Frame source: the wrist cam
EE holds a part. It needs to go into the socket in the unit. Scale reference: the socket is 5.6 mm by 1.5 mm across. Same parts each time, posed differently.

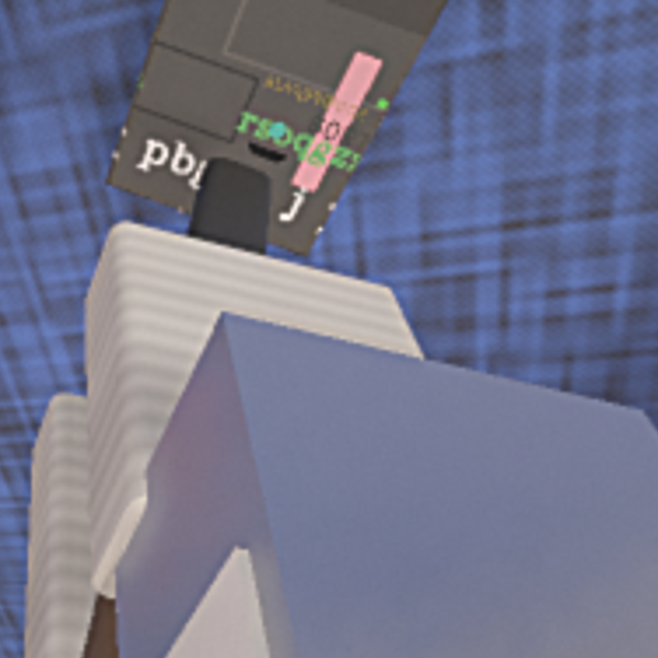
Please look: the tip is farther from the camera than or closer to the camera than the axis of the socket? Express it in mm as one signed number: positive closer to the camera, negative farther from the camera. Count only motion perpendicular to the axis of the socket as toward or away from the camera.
0.7
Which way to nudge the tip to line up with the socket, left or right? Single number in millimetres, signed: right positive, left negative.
3.3
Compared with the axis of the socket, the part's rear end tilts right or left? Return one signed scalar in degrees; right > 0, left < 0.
1
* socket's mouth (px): [266, 153]

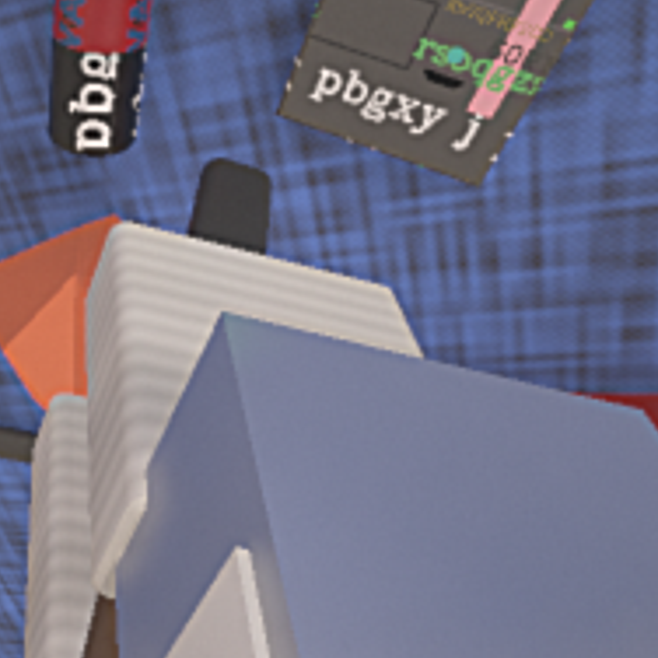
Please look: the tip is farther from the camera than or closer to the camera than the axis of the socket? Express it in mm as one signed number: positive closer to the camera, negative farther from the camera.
-7.5
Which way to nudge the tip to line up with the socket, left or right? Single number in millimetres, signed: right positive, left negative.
21.1
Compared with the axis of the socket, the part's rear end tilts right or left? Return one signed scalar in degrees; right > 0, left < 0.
8
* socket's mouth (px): [442, 80]

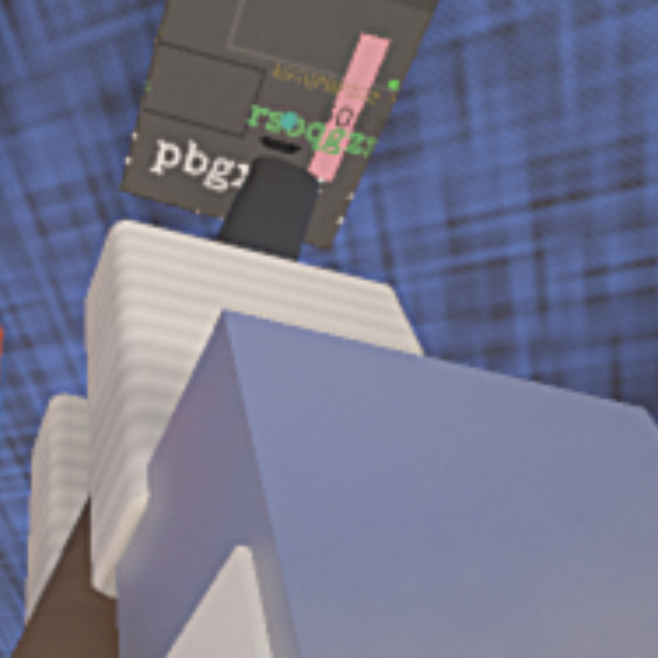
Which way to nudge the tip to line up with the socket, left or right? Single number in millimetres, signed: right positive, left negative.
-1.6
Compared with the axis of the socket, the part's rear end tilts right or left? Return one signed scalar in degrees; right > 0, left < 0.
-6
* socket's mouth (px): [279, 146]

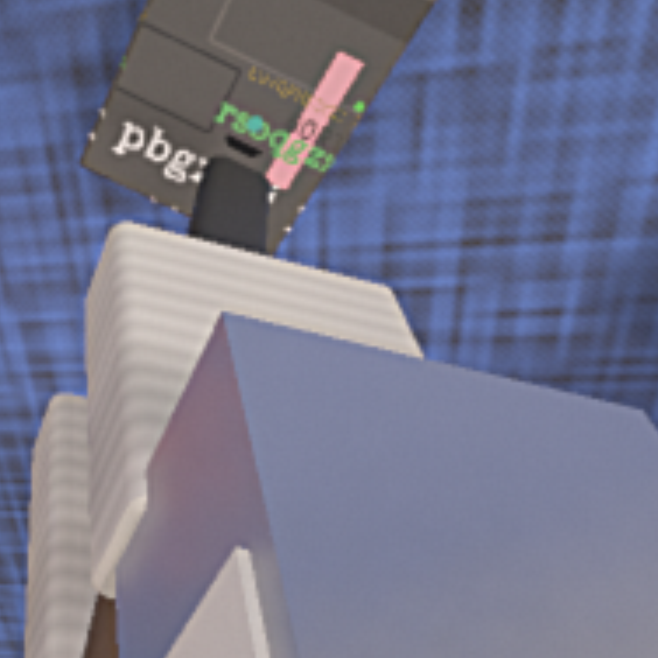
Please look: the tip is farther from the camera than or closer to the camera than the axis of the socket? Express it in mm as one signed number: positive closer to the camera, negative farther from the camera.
0.0
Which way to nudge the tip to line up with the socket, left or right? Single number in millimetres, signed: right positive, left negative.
0.1
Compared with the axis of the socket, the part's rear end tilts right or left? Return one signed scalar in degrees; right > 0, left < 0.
0
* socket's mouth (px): [242, 147]

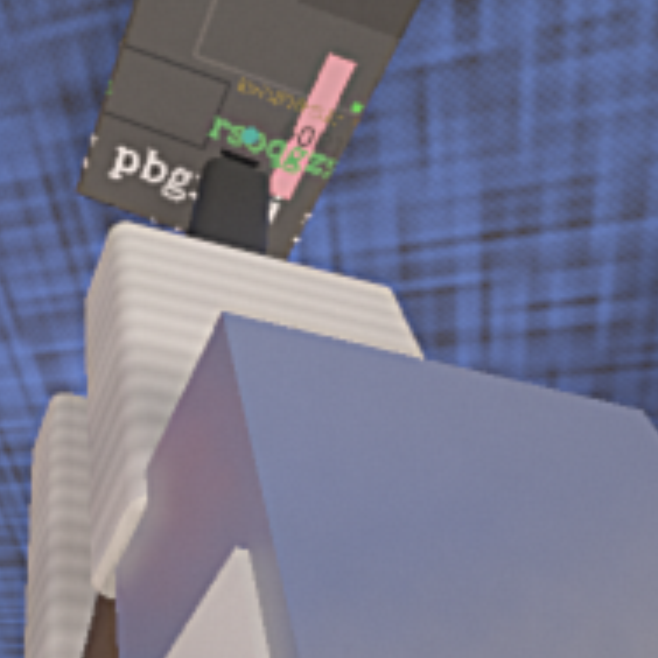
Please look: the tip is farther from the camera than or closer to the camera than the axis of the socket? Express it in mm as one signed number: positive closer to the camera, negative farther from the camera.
0.0
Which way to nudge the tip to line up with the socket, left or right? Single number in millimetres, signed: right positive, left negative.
0.0
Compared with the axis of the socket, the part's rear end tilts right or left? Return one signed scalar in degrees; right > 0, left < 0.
0
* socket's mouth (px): [239, 160]

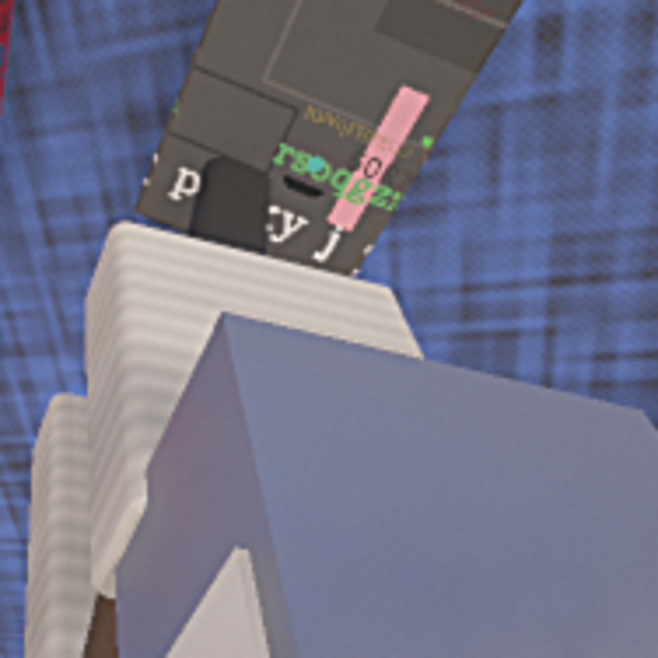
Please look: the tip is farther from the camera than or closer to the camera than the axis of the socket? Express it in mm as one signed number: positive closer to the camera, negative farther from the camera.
0.9
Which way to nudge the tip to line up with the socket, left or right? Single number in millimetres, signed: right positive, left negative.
8.6
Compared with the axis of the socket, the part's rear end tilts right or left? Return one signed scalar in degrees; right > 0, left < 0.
5
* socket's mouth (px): [302, 188]

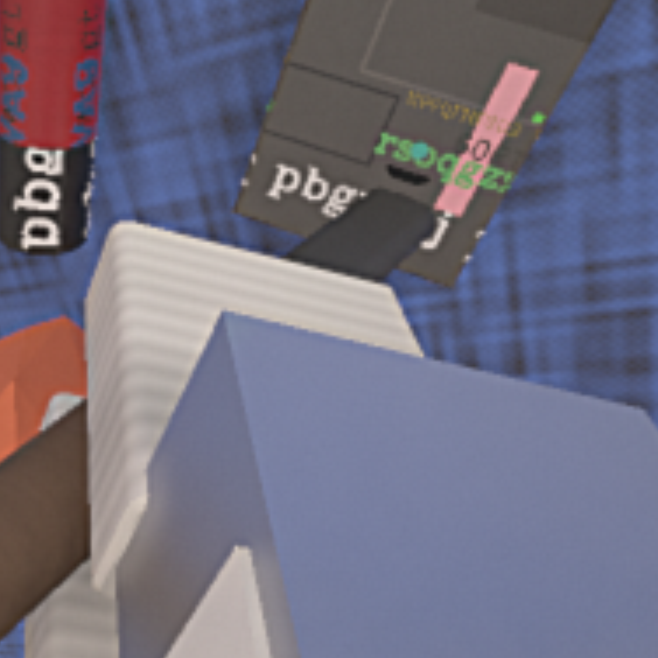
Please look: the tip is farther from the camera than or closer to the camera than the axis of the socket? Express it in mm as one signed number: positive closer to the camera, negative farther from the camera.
-0.7
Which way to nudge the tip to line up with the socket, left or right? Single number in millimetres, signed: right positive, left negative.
-1.3
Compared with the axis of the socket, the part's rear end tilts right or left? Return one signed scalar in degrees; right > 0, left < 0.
-17
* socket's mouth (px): [406, 176]
